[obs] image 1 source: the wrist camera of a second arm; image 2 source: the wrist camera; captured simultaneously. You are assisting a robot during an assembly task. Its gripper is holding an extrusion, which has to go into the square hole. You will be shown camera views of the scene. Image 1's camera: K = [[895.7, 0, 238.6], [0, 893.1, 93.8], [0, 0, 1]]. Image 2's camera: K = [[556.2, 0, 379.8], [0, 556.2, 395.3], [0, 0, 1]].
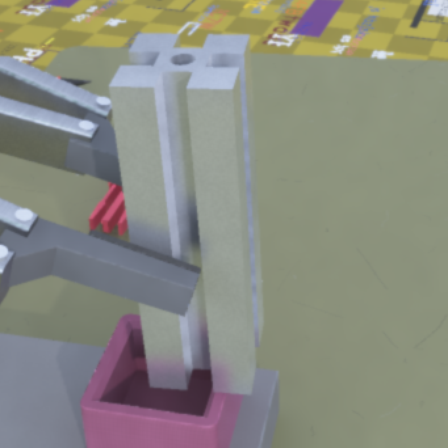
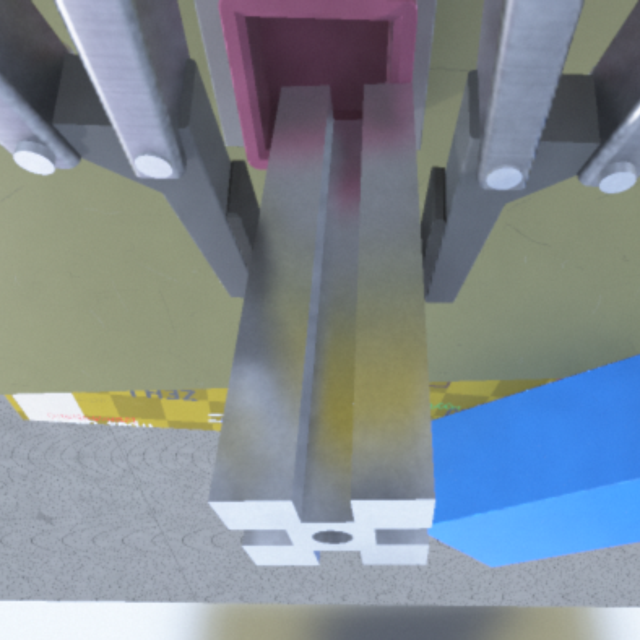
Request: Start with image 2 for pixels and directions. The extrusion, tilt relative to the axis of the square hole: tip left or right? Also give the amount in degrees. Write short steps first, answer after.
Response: Tip at [351, 145]
50 mm back along its center line: [344, 293]
If it were straight, that would be at [350, 296]
The difference has a component of 6.6 px left
At about 4.92 px/mm, that's 6.6 / 4.92 = 1.3 mm
Its rear end leans asin(1.3 / 50) = 1° that way, so its tip points right
=> 1 degree right

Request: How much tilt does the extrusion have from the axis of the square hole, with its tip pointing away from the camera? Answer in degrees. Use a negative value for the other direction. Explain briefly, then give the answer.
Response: Tip at [351, 145]
50 mm back along its center line: [344, 293]
If it were straight, that would be at [350, 296]
The difference has a component of 2.7 px towards the camera
At about 3.32 px/mm, that's 2.7 / 3.32 = 0.8 mm
Its rear end leans asin(0.8 / 50) = 1° that way, so its tip points away from the camera
=> 1

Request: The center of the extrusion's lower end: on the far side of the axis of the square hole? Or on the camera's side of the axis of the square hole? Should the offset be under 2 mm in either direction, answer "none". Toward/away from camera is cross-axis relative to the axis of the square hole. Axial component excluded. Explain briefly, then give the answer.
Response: Image 2: tip at [351, 145], square hole at [323, 95]
Image 1: tip at [209, 353], square hole at [165, 365]
Let g be the gap along the axis, d the offset away from image 2's camera, and s the offset to the right in image 2
s ≈ 7.2 mm
In image 2 it looks 10.1 mm out along the axis: 0.51 g + 0.86 d - 0.04 s = 10.1
In image 1 it looks 2.0 mm out along the axis: 0.72 g - 0.27 d + 0.64 s = 2.0
Solving: g = 0.7 mm, d = 11.6 mm
=> Far side

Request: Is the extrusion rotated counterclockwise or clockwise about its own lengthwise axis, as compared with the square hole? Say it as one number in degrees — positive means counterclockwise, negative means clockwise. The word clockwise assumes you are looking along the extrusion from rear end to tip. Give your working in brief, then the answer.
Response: Across its tip, its midline runs from [292, 146] to [411, 143]
Matched to the square hole, that would run from [291, 142] to [411, 147]
So it's rolled about 4° counterclockwise
=> 4

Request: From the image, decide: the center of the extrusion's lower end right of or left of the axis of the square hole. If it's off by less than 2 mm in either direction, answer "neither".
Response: Right

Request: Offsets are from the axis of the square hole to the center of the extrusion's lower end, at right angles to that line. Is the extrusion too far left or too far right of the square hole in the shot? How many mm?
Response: Right, 7.2 mm

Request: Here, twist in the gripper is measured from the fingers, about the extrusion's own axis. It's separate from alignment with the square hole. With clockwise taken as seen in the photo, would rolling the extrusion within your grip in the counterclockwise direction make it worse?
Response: Yes

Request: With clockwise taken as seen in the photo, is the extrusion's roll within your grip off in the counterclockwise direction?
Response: Yes

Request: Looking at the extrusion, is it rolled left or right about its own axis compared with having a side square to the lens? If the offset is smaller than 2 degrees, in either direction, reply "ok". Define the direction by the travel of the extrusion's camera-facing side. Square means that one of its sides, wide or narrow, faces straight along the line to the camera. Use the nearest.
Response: Left
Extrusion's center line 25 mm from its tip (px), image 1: [203, 290]
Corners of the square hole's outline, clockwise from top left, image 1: [132, 323], [227, 336], [203, 412], [98, 396]
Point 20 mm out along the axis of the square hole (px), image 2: [320, 149]
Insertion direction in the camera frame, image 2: [-0.02, -0.85, 0.52]
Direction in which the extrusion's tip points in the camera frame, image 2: [0.00, -0.84, 0.54]
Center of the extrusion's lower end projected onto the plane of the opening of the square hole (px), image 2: [351, 143]
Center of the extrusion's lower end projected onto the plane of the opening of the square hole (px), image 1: [209, 355]

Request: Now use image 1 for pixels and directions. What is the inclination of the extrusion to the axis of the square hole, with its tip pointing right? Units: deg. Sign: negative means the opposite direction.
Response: 1
